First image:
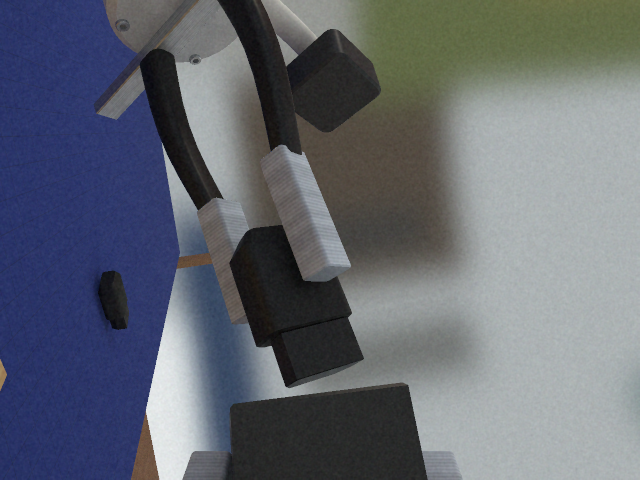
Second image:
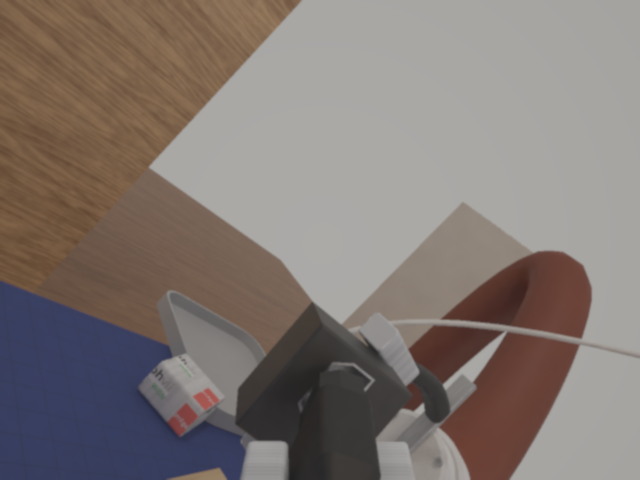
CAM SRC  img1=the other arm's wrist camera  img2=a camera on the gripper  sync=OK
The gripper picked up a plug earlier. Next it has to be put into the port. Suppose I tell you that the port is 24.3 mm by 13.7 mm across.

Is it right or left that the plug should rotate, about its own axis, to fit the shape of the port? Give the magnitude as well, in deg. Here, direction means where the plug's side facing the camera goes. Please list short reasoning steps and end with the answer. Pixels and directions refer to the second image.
Across its tip, its midline runs from (309, 393) to (347, 407)
Matched to the port, that would run from (313, 388) to (344, 412)
So it's rolled about 19° left
Answer: right, 19 degrees
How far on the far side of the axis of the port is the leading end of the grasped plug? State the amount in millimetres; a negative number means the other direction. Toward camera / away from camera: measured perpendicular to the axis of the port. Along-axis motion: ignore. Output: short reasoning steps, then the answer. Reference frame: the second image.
The second image: tip at (328, 400), port at (332, 396)
The first image: tip at (321, 375), port at (327, 402)
Let g be the gap along the axis, d the offset away from the second image's camera, and s the offset to the right in the second image
s ≈ -1.6 mm
In the second image it looks 0.9 mm out along the axis: 0.43 g + 0.9 d + 0.01 s = 0.9
In the first image it looks 7.6 mm out along the axis: 0.99 g + 0.1 d + 0.04 s = 7.6
Solving: g = 8.0 mm, d = -2.8 mm
Answer: -2.8
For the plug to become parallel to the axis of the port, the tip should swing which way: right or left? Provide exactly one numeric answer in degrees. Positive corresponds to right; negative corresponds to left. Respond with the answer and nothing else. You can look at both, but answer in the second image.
-10
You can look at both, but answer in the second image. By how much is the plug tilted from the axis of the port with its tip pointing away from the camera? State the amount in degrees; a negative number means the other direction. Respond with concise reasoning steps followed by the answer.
Tip at (328, 400)
30 mm back along its center line: (329, 469)
If it were straight, that would be at (345, 451)
The difference has a component of 13.4 px away from the camera
At about 3.57 px/mm, that's 13.4 / 3.57 = 3.8 mm
Its rear end leans asin(3.8 / 30) = 7° that way, so its tip points toward the camera
Answer: -7
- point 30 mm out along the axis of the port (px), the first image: (313, 300)
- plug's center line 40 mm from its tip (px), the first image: (277, 254)
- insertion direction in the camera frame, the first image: [0.14, 0.91, -0.39]
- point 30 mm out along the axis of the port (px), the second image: (348, 442)
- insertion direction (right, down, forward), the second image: [-0.13, -0.13, 0.98]
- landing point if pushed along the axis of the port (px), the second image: (325, 390)
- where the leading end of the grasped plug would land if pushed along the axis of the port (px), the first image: (325, 403)
